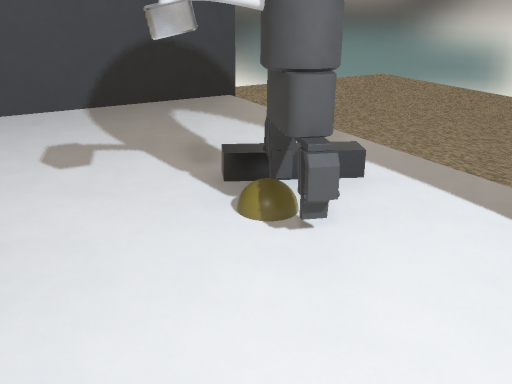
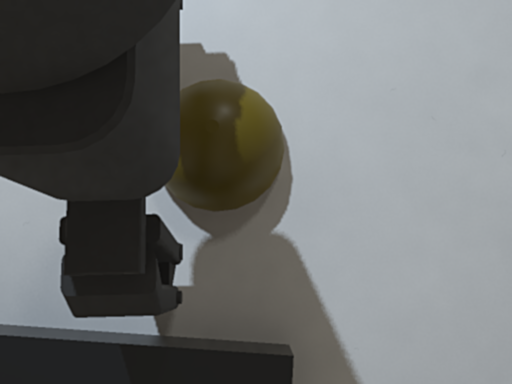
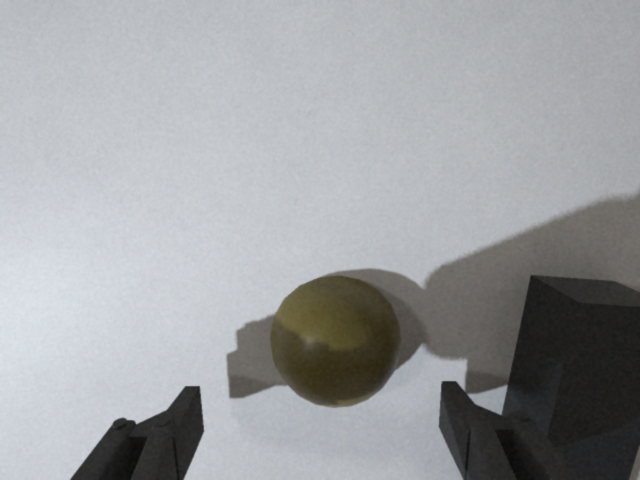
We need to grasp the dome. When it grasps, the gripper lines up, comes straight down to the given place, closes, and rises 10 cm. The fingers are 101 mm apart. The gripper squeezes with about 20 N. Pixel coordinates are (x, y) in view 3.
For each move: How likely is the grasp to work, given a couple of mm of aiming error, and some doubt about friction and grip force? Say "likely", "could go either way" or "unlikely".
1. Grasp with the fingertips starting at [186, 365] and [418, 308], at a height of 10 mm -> likely
